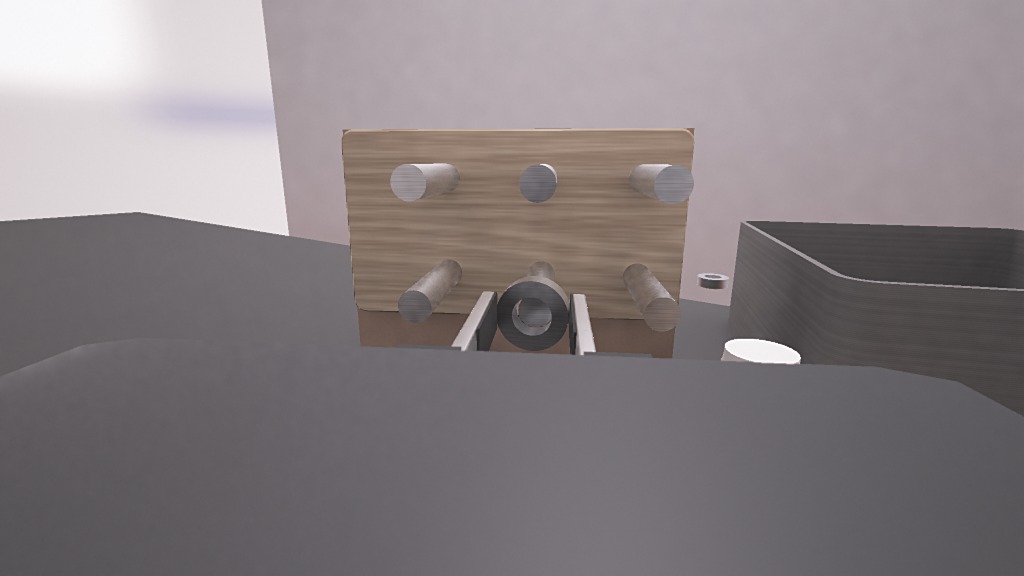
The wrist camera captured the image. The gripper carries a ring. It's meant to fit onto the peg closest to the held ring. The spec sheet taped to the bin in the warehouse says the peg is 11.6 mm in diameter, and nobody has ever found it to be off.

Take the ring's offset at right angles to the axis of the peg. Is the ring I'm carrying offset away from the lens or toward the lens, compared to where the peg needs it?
It's offset toward the lens.

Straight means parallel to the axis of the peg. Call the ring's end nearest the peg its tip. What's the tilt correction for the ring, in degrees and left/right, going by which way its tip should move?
6° left

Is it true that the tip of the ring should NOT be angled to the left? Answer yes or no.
no

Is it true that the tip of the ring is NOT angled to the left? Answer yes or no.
yes
